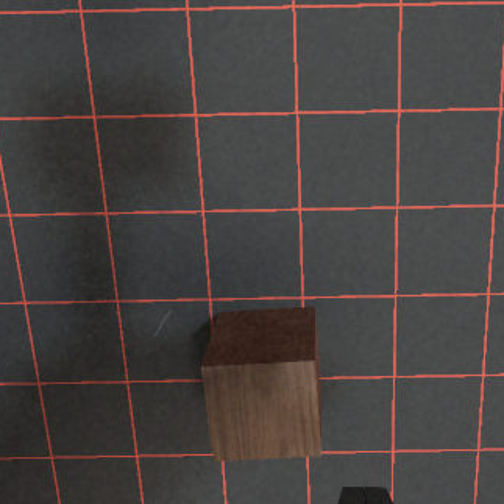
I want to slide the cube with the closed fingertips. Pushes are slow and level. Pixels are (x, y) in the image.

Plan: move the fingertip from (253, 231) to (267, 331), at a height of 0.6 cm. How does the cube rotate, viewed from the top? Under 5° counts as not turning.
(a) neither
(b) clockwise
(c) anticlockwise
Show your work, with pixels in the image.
In the image, it goes mostly down.
The center of mass is at (267, 379). Projected to the push's height, it's at (270, 360).
The push's line passes through the center of mass.
Pushing down, through the center of mass, slides it with almost no turn.
Answer: a
